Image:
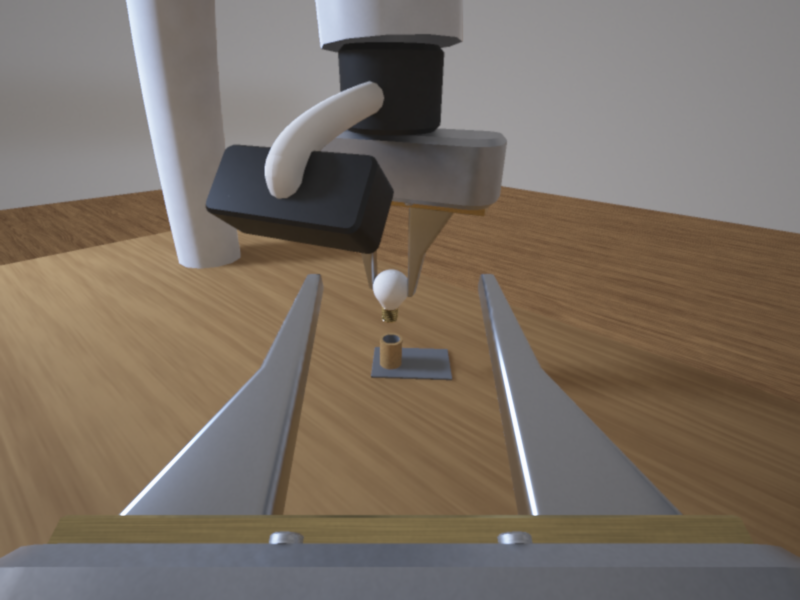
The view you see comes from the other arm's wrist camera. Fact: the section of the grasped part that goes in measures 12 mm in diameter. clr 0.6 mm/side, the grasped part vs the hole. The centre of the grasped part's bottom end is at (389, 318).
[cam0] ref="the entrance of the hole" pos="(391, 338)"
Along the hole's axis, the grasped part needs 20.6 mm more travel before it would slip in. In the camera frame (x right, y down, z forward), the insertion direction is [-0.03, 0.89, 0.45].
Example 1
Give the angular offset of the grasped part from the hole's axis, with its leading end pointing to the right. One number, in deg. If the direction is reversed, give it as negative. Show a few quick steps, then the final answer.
Leading end at (389, 318)
30 mm back along its center line: (391, 283)
If it were straight, that would be at (390, 281)
The difference has a component of 1.5 px to the right
At about 1.44 px/mm, that's 1.5 / 1.44 = 1.0 mm
Its rear end leans asin(1.0 / 30) = 2° that way, so its leading end points to the left
So: -2
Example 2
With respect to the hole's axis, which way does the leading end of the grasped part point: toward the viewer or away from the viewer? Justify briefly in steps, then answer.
If it were straight, the grasped part would be seen about 60° from end-on
It's seen about 53° from end-on
Its rear end leans 60 - 53 = 7° toward the viewer, so its leading end points away from the viewer
So: Away
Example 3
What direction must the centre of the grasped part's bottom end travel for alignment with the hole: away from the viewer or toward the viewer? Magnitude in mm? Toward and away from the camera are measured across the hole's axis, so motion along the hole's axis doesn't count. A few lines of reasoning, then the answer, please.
Leading end at (389, 318), hole at (391, 338)
Gap along the axis ≈ 20.6 mm
Pushed straight in, it lands at (389, 342)
Its miss has a component of 3.3 px toward the viewer
Scale that way ≈ 0.72 px/mm
Offset = 3.3 / 0.72 = 4.6 mm
So: Away, 4.6 mm
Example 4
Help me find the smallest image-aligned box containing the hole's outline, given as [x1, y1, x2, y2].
[382, 334, 399, 343]
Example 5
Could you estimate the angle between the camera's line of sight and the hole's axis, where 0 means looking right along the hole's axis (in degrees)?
57 deg
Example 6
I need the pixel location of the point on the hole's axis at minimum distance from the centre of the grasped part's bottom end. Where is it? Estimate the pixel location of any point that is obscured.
(391, 315)
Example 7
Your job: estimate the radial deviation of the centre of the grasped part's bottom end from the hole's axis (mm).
4.8 mm
